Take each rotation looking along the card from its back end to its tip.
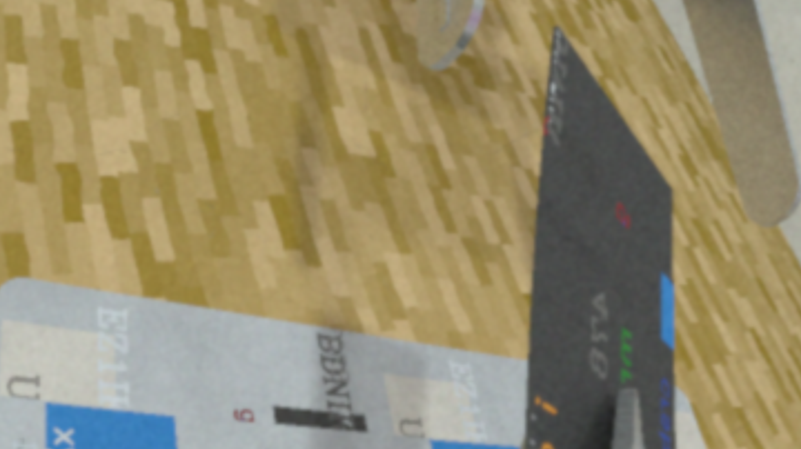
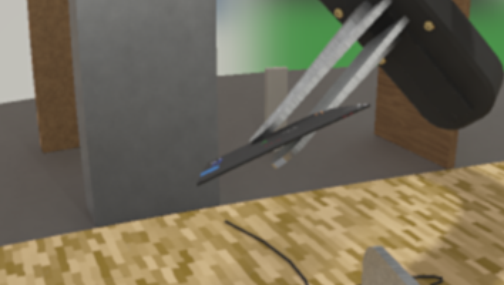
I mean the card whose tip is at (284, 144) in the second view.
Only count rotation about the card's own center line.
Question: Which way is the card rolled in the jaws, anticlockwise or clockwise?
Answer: Anticlockwise
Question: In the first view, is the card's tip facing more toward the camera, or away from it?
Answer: Away
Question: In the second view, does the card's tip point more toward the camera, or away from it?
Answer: Toward
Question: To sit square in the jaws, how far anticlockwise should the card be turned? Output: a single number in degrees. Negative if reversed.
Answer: -19
